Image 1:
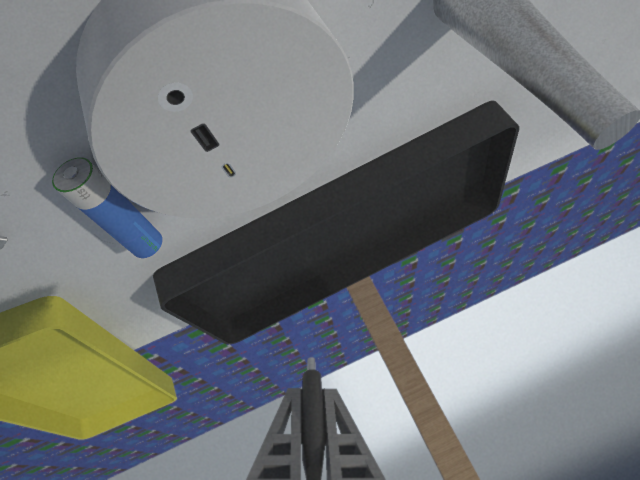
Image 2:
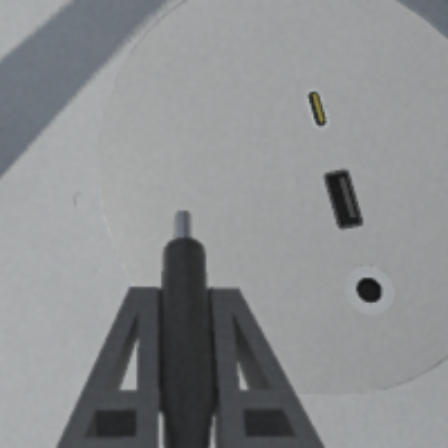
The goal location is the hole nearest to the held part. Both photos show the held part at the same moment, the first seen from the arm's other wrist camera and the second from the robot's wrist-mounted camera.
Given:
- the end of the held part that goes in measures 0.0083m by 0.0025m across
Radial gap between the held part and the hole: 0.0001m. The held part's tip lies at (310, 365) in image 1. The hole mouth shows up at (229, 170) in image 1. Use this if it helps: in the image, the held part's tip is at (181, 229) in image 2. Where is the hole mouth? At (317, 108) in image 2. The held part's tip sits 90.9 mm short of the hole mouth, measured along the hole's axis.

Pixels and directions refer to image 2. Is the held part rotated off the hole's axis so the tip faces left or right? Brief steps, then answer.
Tip at (181, 229)
30 mm back along its center line: (187, 413)
If it were straight, that would be at (95, 313)
The difference has a component of 76.7 px right
At about 7.76 px/mm, that's 76.7 / 7.76 = 9.9 mm
Its back end leans asin(9.9 / 30) = 19° that way, so its tip points left
Final answer: left
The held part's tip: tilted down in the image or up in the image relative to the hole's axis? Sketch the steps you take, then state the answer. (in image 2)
Tip at (181, 229)
30 mm back along its center line: (187, 413)
If it were straight, that would be at (95, 313)
The difference has a component of 106.2 px down in the image
At about 7.96 px/mm, that's 106.2 / 7.96 = 13.3 mm
Its back end leans asin(13.3 / 30) = 26° that way, so its tip points up in the image
Final answer: up
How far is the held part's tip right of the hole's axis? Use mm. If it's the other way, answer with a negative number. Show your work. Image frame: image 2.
Tip at (181, 229), hole at (317, 108)
Gap along the axis ≈ 90.9 mm
Pushed straight in, it lands at (314, 99)
Its miss has a component of 2.5 px left
Scale that way ≈ 4.18 px/mm
Offset = 2.5 / 4.18 = 0.6 mm
Final answer: -0.6
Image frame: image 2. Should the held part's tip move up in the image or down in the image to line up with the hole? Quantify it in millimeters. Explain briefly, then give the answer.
Tip at (181, 229), hole at (317, 108)
Gap along the axis ≈ 90.9 mm
Pushed straight in, it lands at (314, 99)
Its miss has a component of 9.5 px up in the image
Scale that way ≈ 4.18 px/mm
Offset = 9.5 / 4.18 = 2.3 mm
Final answer: 2.3 mm down
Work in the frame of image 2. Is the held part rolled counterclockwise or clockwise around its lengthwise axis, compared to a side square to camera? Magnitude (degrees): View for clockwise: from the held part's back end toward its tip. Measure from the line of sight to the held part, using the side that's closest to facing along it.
4 degrees clockwise
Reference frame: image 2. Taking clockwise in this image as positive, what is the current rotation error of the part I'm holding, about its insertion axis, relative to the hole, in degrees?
+24°
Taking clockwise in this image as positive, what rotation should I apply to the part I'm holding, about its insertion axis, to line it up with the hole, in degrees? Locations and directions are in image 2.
-24°
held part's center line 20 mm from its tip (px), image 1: (312, 417)
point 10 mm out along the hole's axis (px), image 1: (235, 187)
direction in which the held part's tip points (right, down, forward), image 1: [-0.04, -0.51, 0.86]
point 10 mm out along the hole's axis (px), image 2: (307, 118)
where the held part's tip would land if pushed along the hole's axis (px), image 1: (231, 173)
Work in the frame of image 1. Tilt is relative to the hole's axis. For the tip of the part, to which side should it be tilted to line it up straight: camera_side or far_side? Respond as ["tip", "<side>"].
["tip", "camera_side"]
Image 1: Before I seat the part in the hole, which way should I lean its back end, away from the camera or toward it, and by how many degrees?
Away from the camera, by 30 degrees.
